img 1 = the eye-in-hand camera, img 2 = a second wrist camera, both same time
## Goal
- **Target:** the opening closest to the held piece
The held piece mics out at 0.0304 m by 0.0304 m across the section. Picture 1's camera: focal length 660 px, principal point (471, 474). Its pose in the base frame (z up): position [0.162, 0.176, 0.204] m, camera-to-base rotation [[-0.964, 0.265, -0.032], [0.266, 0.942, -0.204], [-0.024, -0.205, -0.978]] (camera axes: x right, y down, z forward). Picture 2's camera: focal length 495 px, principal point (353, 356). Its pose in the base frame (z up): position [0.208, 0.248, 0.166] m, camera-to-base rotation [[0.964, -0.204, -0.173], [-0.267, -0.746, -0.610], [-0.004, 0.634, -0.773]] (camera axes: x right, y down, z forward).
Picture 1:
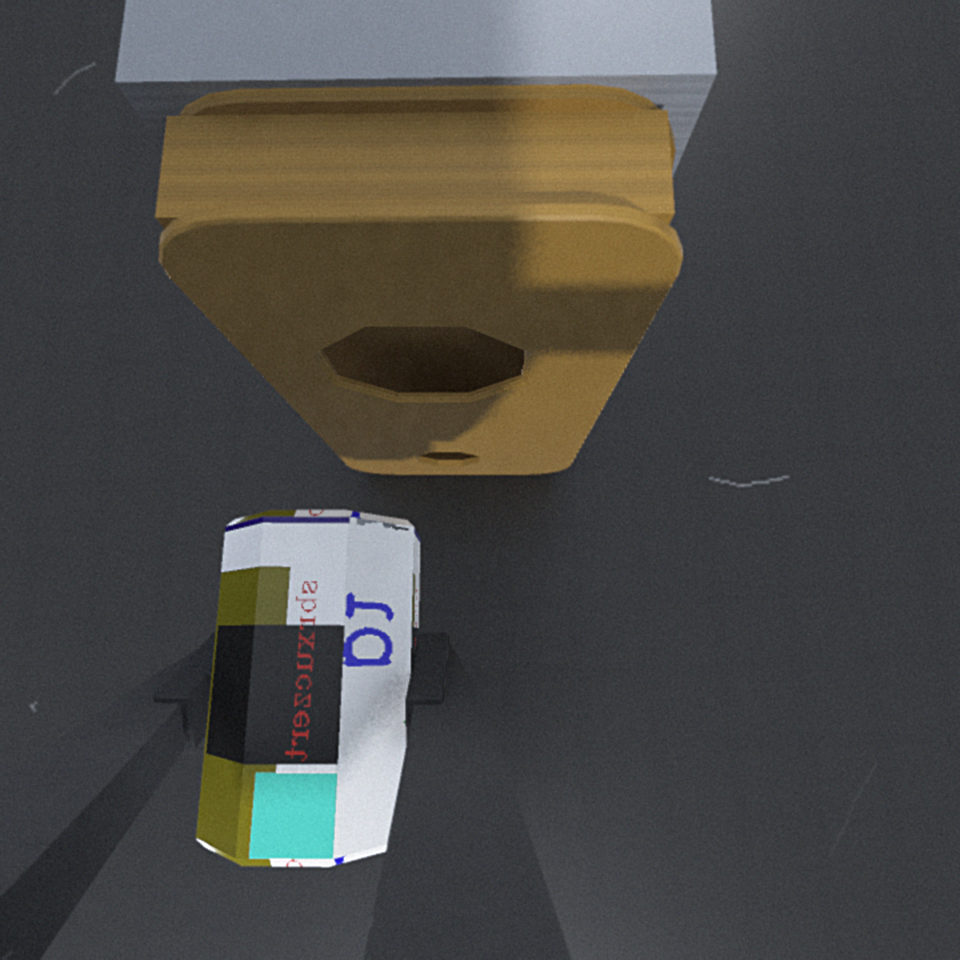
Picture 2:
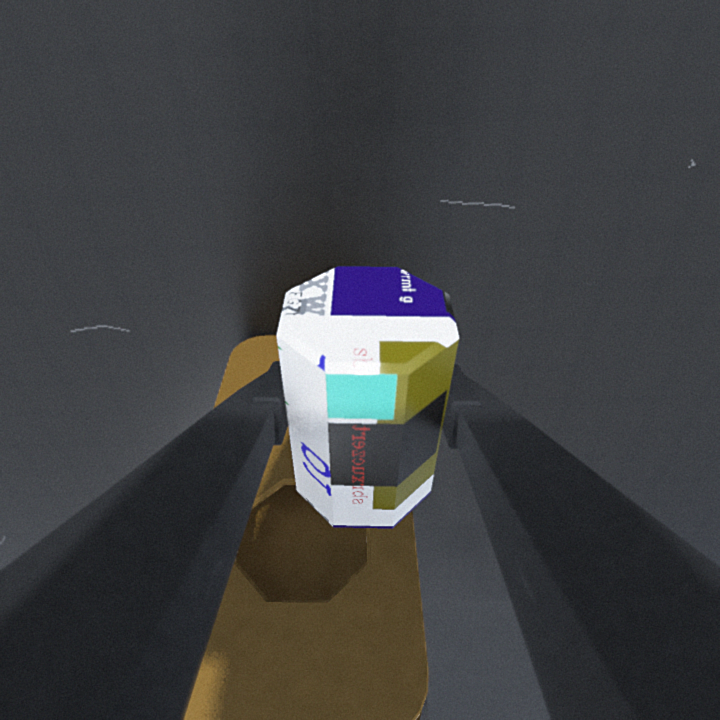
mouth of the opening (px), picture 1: (426, 370)
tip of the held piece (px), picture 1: (328, 525)
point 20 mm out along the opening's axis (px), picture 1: (423, 479)
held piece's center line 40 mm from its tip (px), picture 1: (314, 779)
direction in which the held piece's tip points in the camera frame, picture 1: [0.00, -0.97, 0.24]
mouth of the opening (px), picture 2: (303, 534)
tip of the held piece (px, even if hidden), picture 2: (363, 471)
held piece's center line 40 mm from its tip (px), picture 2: (366, 343)
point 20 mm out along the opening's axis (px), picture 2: (298, 490)
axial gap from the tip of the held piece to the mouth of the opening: 28.1 mm
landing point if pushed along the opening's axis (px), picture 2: (361, 535)
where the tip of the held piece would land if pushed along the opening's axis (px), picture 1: (336, 369)
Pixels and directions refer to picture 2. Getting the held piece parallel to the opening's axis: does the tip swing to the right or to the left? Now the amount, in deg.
0°
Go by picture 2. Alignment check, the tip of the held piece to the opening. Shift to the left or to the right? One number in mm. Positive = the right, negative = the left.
-16.0
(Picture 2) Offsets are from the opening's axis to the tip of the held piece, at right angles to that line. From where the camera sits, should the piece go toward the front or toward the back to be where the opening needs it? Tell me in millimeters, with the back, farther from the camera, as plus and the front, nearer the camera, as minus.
+1.6 mm
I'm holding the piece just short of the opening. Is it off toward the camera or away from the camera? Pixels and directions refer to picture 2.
It's off toward the camera.
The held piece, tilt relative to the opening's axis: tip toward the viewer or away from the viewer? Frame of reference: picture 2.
away
